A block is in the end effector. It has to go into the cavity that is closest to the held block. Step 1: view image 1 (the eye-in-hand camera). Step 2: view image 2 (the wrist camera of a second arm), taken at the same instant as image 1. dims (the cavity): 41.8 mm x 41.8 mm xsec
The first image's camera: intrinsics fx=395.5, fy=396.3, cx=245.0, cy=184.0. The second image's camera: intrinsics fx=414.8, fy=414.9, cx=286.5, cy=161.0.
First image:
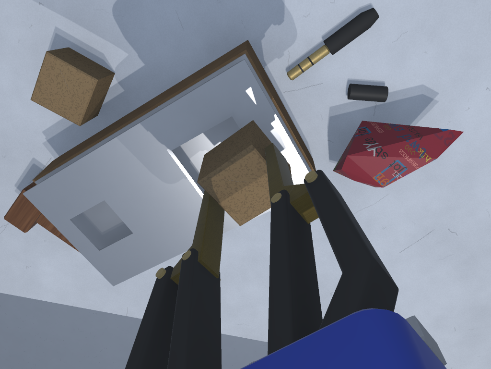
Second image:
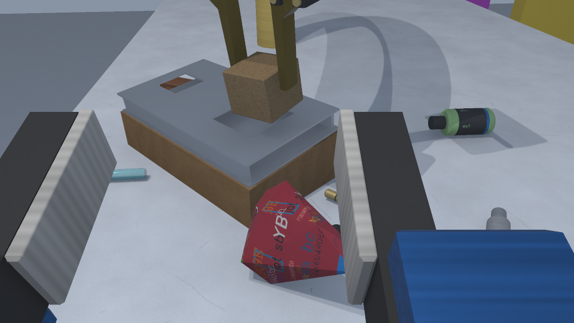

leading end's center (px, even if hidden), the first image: (247, 159)
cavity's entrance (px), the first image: (220, 162)
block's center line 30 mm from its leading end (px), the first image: (245, 188)
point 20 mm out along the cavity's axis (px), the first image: (217, 178)
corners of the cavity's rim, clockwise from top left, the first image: (171, 151), (231, 116), (268, 174), (210, 203)
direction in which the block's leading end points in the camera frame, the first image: [0.03, -0.53, 0.85]
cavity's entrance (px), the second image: (253, 114)
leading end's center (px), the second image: (267, 106)
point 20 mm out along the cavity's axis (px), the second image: (249, 89)
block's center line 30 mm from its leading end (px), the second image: (260, 64)
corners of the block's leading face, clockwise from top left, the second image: (234, 113), (264, 92), (301, 100), (271, 123)
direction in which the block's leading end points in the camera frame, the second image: [0.13, 0.81, 0.58]
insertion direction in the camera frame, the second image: [0.07, 0.81, 0.58]
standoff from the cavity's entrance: 12.8 mm
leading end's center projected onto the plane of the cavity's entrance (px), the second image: (269, 123)
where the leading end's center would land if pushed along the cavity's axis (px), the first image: (247, 150)
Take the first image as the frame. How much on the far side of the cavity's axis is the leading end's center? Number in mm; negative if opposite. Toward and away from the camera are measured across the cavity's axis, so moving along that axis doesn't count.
-10.0
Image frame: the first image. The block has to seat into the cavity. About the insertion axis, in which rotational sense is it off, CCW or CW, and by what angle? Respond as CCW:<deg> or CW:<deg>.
CCW:7
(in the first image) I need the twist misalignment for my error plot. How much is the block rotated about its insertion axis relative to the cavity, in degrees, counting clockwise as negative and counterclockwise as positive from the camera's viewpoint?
7°
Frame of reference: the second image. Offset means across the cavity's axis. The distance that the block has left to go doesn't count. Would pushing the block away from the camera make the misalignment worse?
No
